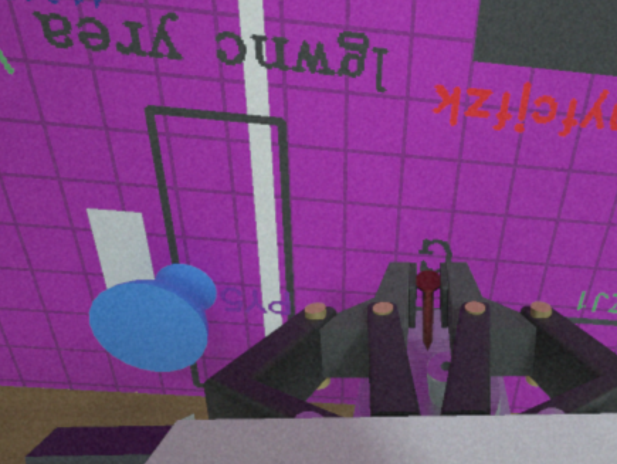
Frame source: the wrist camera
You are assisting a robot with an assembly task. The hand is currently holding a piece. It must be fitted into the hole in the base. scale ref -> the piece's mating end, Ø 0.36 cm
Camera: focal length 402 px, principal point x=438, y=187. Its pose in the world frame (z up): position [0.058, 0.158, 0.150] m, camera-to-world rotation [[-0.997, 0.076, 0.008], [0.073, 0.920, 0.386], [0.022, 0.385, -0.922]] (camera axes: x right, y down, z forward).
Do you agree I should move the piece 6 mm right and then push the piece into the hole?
Not yet. Swing the piece's tail end 5 deg left and 9 deg away from the camera, pivoting on its tip. Then make that move, and push it straight in.

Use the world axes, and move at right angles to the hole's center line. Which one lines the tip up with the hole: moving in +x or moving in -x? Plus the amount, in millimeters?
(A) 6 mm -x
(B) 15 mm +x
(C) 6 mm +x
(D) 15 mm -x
A

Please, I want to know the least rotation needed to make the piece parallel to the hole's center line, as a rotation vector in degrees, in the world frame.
[9, 0, 5]

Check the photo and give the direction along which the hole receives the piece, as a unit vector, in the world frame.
[0.00, 1.00, 0.00]

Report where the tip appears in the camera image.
x=427, y=350

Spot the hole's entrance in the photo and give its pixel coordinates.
x=446, y=366

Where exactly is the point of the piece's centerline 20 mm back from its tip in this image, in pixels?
x=428, y=307

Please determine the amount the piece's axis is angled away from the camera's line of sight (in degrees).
36

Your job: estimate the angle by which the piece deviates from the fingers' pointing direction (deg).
72

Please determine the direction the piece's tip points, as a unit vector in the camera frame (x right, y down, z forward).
[-0.02, 0.85, 0.52]

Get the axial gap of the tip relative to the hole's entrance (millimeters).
7

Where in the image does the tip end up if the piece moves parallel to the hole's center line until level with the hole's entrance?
x=429, y=367

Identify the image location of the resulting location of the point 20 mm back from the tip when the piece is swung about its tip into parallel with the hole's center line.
x=422, y=300

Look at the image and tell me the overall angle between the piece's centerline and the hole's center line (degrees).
10
